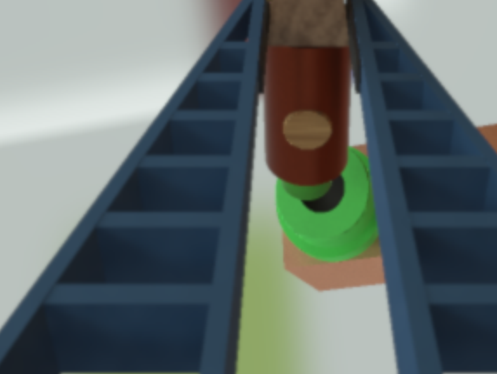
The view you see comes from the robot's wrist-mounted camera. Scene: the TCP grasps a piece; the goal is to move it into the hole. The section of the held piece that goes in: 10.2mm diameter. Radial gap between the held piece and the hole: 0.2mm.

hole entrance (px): (321, 188)
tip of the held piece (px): (306, 181)
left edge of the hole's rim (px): (298, 189)
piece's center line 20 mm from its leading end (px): (306, 101)
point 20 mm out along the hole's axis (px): (299, 160)
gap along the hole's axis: 16 mm
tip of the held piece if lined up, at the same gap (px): (304, 166)
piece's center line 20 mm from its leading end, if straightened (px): (279, 149)
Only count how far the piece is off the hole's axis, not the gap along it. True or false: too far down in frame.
True
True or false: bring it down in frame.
False
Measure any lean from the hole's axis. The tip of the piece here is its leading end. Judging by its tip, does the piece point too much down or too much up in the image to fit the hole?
down
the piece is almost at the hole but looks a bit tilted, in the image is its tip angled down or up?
its tip is angled down.
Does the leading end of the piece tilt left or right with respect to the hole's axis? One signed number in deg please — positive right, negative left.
-13
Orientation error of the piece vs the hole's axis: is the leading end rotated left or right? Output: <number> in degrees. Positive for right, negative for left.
-13
